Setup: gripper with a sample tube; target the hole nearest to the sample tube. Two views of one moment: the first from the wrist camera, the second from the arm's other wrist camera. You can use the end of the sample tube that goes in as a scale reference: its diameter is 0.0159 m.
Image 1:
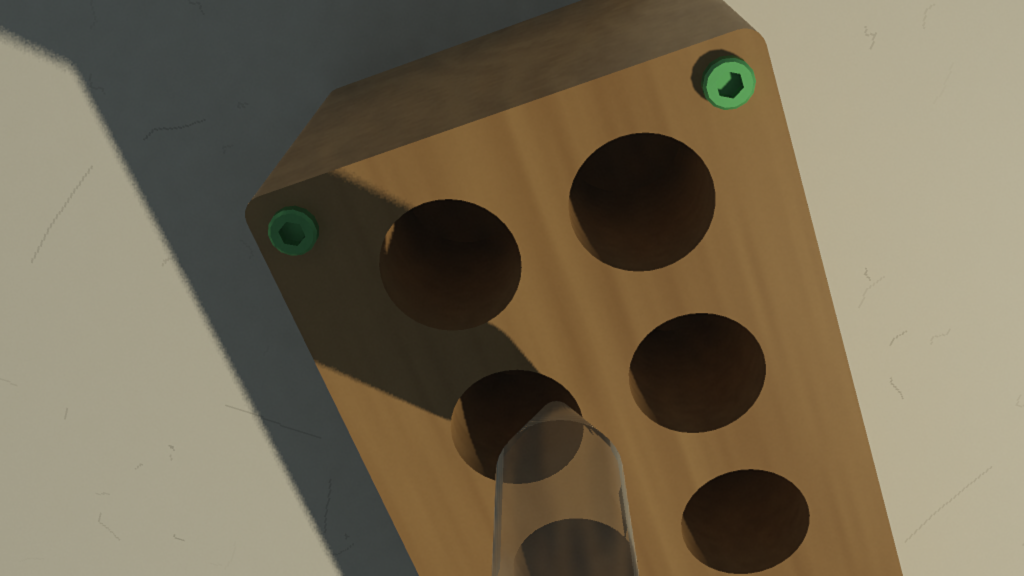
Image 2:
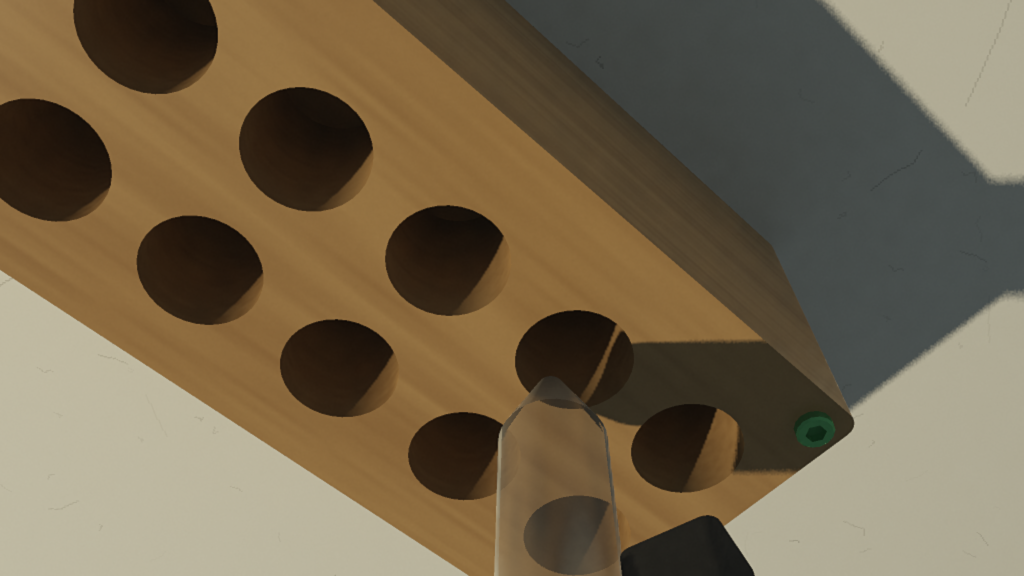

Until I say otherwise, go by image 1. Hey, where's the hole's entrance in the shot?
(517, 428)

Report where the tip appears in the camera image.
(556, 413)

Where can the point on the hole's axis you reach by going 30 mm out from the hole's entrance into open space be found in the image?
(514, 569)

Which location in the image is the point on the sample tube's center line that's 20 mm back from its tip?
(560, 501)

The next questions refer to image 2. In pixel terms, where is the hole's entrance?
(574, 360)

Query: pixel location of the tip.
(550, 386)

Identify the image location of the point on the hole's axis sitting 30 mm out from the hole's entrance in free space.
(587, 491)

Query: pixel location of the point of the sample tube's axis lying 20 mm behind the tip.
(554, 468)

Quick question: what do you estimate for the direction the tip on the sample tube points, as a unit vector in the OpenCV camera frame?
[0.01, -0.49, 0.87]

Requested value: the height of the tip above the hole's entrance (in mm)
0.2

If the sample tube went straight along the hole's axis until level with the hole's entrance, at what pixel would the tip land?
(550, 385)

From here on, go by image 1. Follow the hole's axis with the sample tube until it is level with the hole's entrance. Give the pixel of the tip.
(556, 413)

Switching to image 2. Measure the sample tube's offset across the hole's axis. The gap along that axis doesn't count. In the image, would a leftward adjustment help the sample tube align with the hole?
No

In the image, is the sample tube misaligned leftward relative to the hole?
Yes

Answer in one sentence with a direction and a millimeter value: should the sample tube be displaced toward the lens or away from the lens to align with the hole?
It should be displaced 4.4 mm toward the lens.

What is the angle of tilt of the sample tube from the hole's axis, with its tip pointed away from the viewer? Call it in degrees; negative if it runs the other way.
1
